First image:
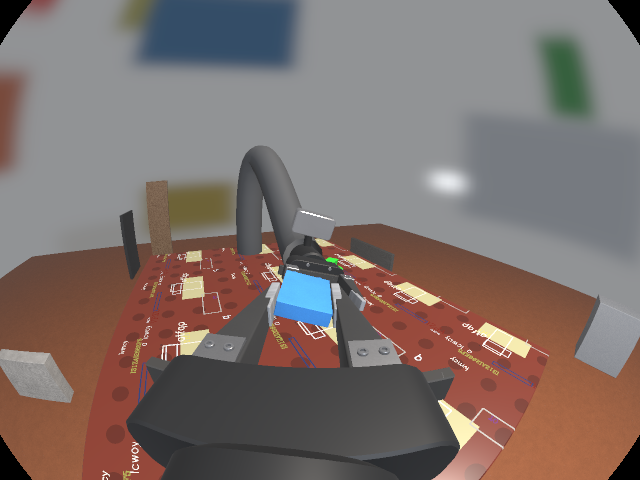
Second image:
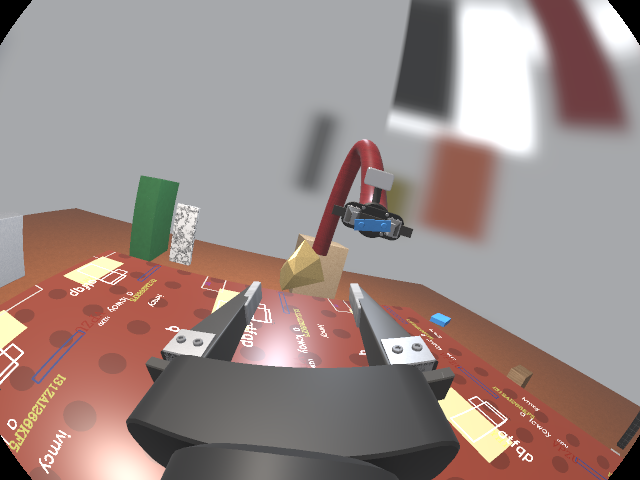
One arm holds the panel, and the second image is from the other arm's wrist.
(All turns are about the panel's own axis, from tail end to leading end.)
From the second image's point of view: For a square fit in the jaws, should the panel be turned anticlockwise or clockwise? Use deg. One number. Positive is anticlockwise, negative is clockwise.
-14
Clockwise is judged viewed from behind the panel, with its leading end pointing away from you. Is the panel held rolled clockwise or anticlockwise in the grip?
Clockwise
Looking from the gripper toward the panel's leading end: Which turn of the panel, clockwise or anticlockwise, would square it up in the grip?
Anticlockwise
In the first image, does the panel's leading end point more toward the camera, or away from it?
Away
